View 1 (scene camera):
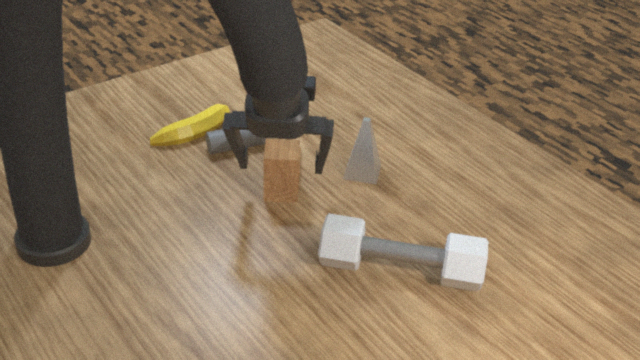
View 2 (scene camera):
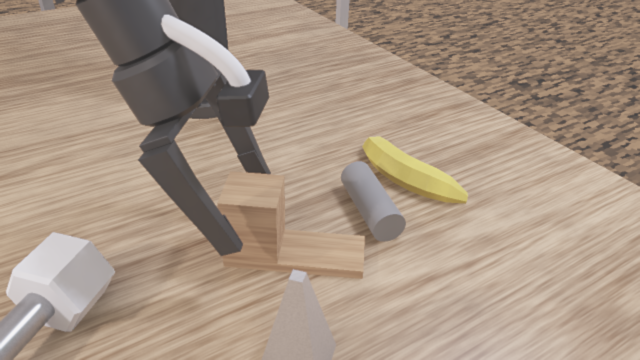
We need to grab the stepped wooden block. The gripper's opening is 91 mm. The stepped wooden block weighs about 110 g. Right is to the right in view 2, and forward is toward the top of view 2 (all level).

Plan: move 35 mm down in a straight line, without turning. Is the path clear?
Yes
